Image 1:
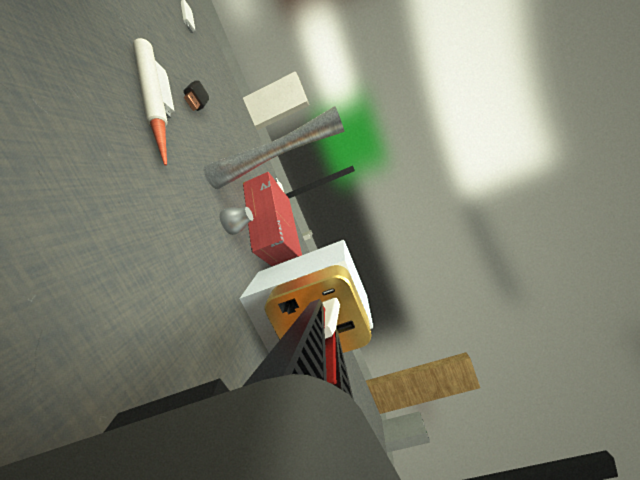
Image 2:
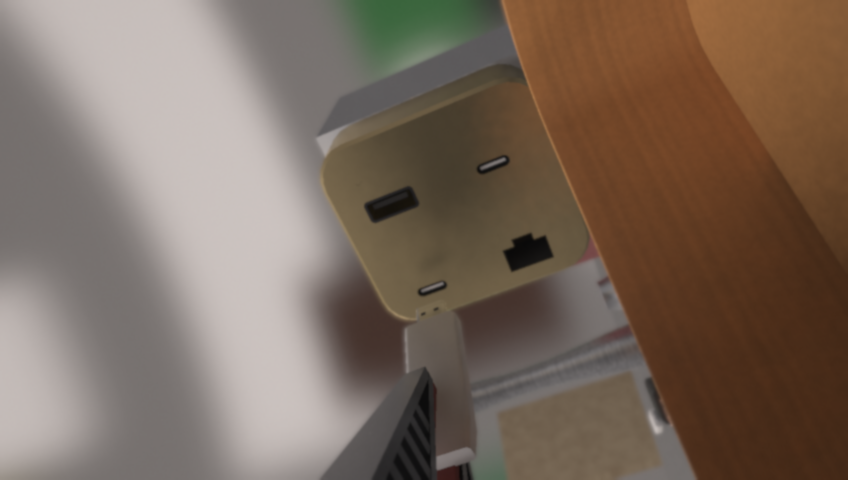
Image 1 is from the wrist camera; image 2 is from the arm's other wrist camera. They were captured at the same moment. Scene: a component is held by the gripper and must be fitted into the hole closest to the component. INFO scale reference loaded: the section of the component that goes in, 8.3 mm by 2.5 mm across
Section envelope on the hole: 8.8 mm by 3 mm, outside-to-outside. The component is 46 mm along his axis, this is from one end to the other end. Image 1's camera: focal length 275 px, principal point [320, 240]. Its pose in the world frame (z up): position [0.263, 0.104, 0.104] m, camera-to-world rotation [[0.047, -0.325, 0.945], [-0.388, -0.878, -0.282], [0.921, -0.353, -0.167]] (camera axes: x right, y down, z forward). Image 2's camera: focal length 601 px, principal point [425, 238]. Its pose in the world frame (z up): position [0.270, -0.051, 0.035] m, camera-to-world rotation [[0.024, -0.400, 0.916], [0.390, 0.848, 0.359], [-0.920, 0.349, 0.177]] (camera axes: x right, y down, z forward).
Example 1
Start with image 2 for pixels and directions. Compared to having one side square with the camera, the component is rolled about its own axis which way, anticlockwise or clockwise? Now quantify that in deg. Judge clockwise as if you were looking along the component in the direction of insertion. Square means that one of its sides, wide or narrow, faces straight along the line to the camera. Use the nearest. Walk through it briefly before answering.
Across its leading end, its midline runs from [416, 311] to [444, 300]
Square to the camera, that would run from [415, 307] to [446, 304]
So it's rolled about 20° anticlockwise
Answer: anticlockwise, 20 deg

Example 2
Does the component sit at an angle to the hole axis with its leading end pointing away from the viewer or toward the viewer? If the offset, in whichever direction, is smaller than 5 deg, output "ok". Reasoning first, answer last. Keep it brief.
Leading end at [430, 305]
30 mm back along its center line: [439, 397]
If it were straight, that would be at [431, 379]
The difference has a component of 19.9 px away from the viewer
At about 3.56 px/mm, that's 19.9 / 3.56 = 5.6 mm
Its rear end leans asin(5.6 / 30) = 11° that way, so its leading end points toward the viewer
Answer: toward

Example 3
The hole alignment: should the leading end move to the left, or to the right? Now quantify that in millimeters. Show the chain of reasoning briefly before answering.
Leading end at [430, 305], hole at [432, 288]
Gap along the axis ≈ 10.6 mm
Pushed straight in, it lands at [430, 285]
Its miss has a component of 1.7 px to the left
Scale that way ≈ 3.57 px/mm
Offset = 1.7 / 3.57 = 0.5 mm
Answer: right, 0.5 mm

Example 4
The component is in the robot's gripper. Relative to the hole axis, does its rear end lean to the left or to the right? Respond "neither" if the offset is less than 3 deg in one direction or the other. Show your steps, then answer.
Leading end at [430, 305]
30 mm back along its center line: [439, 397]
If it were straight, that would be at [431, 379]
The difference has a component of 8.7 px to the right
At about 4.52 px/mm, that's 8.7 / 4.52 = 1.9 mm
Its rear end leans asin(1.9 / 30) = 4° that way, so its leading end points to the left
Answer: right

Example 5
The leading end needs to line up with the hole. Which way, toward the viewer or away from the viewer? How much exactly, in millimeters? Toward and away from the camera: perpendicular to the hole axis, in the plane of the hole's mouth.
away, 1.1 mm
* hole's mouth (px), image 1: [328, 291]
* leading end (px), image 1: [328, 301]
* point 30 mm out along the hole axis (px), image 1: [326, 317]
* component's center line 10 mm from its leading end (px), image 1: [326, 307]
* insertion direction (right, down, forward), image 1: [0.06, -0.28, 0.96]
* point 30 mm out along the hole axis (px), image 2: [432, 354]
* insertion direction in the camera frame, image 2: [0.01, -0.44, 0.90]
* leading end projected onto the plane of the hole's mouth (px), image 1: [329, 293]

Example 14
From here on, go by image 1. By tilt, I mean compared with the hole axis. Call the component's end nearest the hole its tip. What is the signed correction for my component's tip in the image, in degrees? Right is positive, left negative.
-4°
